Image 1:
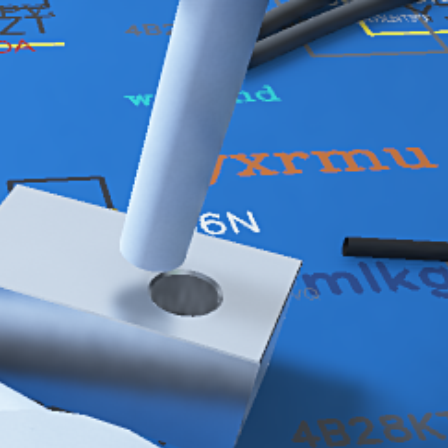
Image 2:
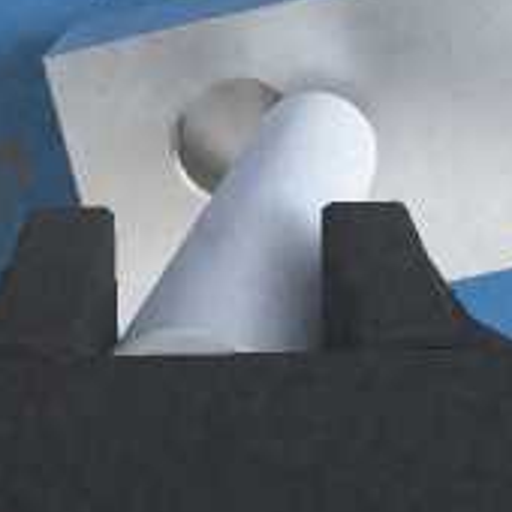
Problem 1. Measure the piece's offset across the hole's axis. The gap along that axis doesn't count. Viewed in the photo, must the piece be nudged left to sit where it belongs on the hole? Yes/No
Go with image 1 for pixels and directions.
No
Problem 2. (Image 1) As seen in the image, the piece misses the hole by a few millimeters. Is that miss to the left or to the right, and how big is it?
To the left, 8.0 mm
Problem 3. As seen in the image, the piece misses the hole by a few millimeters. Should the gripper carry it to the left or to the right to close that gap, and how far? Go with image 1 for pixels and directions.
To the right, 8.0 mm
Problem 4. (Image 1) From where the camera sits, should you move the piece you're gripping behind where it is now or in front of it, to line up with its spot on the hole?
In front
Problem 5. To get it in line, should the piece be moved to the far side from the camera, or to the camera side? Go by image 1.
To the camera side, 3.3 mm.
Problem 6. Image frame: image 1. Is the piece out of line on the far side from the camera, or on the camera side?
On the far side from the camera, 3.3 mm.
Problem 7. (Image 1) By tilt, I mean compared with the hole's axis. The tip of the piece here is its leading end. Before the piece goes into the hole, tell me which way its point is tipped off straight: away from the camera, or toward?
Away
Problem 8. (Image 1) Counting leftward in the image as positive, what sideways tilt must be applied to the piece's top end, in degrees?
5°
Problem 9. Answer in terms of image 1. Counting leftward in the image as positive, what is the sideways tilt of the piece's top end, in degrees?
-5°
